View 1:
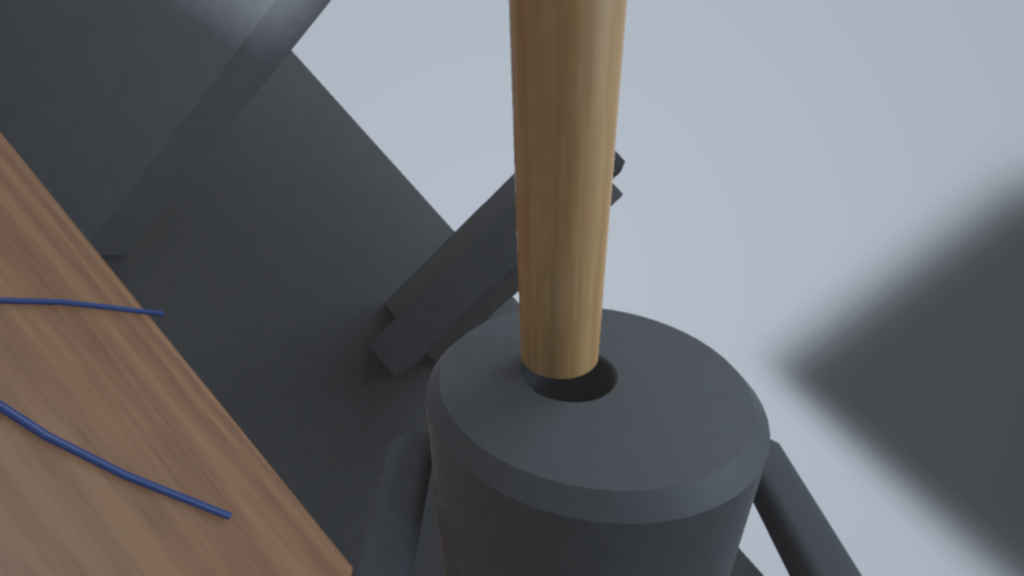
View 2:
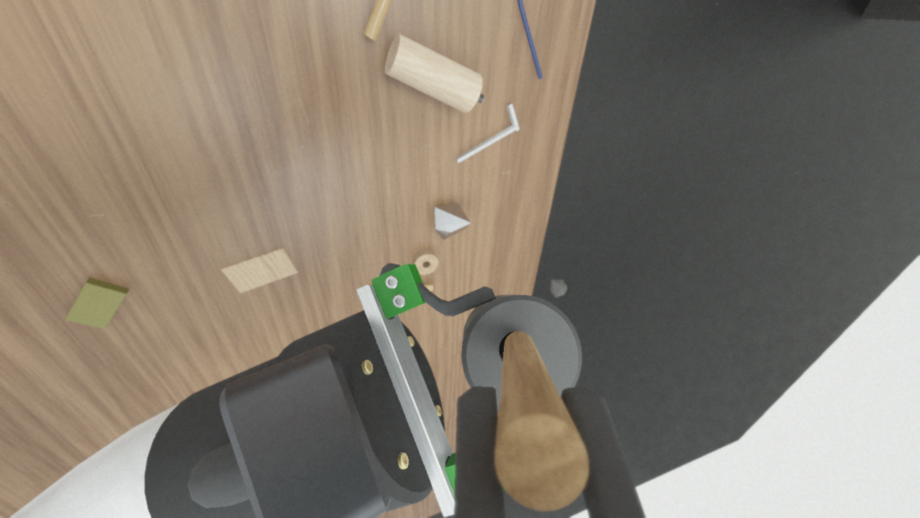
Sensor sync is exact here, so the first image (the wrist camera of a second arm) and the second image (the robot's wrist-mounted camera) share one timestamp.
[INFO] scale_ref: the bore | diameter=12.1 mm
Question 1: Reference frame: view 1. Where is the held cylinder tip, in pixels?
[559, 352]
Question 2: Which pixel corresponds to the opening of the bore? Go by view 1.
[568, 371]
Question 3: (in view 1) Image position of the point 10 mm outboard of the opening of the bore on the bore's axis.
[572, 301]
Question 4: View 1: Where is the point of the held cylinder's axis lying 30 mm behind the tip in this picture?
[564, 100]
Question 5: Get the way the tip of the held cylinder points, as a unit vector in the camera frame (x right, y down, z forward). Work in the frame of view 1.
[0.04, 0.88, 0.47]
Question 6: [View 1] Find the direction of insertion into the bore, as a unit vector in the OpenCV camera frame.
[0.00, 0.93, 0.37]
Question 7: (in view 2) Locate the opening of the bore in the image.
[516, 349]
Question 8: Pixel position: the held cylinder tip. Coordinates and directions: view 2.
[519, 346]
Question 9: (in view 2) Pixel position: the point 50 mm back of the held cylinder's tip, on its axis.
[526, 383]
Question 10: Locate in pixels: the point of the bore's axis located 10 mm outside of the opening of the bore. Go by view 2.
[520, 354]
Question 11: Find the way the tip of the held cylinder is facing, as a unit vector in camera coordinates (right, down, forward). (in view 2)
[0.14, 0.09, 0.99]
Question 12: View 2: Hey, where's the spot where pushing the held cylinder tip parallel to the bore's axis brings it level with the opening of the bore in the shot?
[518, 345]
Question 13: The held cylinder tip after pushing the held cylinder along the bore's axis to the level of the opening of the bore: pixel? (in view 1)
[558, 366]
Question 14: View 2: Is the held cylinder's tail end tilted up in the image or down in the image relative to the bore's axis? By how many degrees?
0°
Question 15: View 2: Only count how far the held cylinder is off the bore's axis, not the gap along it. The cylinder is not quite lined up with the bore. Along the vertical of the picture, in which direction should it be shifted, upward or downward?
Downward
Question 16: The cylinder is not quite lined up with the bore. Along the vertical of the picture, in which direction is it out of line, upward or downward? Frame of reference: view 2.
Upward
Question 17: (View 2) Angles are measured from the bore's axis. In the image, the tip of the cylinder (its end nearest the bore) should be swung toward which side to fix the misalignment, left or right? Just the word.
left
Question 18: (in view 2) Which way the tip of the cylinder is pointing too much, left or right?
It points too much to the right.
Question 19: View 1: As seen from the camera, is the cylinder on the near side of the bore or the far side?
far
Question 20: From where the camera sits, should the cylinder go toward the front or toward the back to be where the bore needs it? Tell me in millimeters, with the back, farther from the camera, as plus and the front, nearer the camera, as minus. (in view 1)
-1.0 mm
